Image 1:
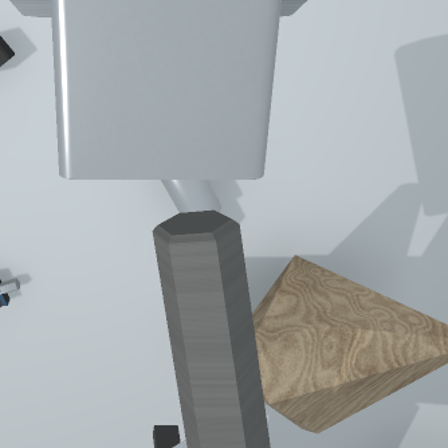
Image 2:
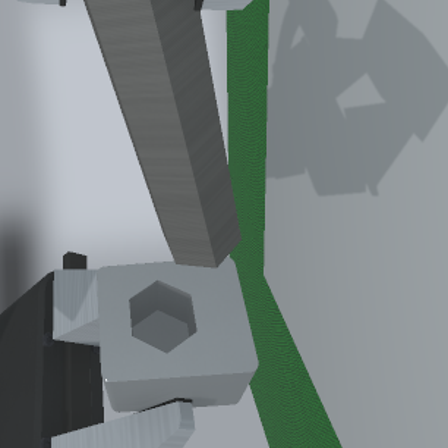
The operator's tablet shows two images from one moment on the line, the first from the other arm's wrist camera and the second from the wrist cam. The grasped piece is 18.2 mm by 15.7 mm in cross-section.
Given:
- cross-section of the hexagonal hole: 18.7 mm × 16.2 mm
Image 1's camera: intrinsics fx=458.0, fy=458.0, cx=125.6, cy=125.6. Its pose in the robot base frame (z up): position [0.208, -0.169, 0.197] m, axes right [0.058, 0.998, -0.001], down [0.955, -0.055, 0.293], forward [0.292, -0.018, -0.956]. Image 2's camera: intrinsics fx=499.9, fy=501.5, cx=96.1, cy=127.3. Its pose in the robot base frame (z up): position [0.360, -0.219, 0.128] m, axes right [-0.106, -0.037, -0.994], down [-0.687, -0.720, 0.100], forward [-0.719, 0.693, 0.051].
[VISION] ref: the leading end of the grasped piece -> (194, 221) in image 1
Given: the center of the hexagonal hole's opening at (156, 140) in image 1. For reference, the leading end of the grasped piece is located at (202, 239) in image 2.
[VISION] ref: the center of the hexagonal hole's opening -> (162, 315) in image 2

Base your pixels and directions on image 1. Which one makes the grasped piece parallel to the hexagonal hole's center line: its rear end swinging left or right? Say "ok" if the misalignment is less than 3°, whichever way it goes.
left
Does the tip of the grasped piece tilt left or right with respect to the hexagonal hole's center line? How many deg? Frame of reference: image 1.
left, 10.5°
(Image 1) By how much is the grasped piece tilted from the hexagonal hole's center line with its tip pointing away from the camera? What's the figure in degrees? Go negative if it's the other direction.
10.2
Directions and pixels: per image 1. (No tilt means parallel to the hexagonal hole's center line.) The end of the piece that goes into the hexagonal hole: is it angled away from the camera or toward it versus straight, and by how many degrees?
Away from the camera, 10.2°
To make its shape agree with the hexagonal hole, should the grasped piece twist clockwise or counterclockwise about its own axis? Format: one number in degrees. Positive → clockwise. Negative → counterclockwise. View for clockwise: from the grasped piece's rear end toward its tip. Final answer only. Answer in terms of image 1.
11.9
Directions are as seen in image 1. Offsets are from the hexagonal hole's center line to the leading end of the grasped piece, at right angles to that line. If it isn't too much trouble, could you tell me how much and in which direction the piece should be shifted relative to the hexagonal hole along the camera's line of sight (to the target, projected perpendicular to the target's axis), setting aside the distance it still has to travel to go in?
11 mm toward the camera
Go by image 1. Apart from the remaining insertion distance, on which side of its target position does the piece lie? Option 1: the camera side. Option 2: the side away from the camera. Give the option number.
2
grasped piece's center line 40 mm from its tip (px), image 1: (220, 398)
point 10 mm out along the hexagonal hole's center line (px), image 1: (155, 193)
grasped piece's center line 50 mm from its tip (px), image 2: (156, 66)
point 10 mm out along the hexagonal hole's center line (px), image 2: (162, 299)
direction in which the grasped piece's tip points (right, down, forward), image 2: [0.29, 0.73, 0.62]
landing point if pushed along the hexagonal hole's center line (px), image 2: (196, 278)
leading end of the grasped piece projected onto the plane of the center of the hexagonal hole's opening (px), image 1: (199, 122)
